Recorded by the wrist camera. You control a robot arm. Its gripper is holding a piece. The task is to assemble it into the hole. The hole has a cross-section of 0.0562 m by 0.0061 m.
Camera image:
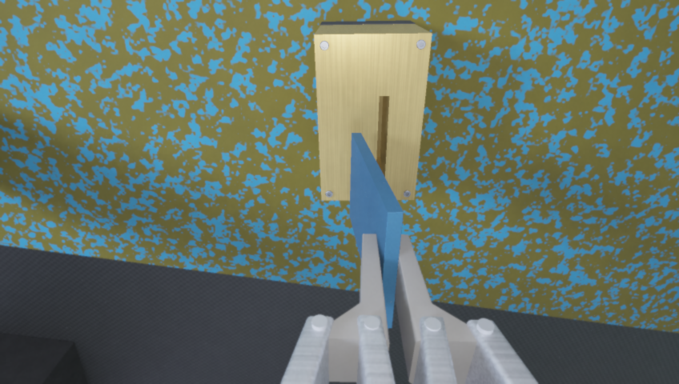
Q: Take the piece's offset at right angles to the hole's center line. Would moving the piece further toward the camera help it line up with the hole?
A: Yes
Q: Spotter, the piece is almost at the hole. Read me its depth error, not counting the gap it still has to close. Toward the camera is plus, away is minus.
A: -15.7 mm
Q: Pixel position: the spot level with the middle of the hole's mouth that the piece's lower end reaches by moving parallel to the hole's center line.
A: [354, 167]
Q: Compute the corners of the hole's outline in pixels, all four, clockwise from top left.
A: [379, 95], [389, 95], [384, 180], [375, 180]
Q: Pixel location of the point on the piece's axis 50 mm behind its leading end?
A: [369, 216]
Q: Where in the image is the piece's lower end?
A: [354, 176]
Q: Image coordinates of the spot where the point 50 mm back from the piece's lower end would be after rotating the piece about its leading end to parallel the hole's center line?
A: [356, 222]
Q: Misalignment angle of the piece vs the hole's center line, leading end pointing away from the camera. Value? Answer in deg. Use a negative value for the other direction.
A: 2
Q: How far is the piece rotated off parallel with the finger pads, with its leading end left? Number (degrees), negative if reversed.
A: 7
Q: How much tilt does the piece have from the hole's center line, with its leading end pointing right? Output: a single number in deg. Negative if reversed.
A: -7
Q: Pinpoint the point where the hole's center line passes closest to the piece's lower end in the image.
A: [384, 148]
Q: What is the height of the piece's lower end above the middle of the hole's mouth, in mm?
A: 12.6 mm
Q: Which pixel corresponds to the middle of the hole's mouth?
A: [382, 140]
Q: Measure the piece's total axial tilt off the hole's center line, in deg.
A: 8 degrees
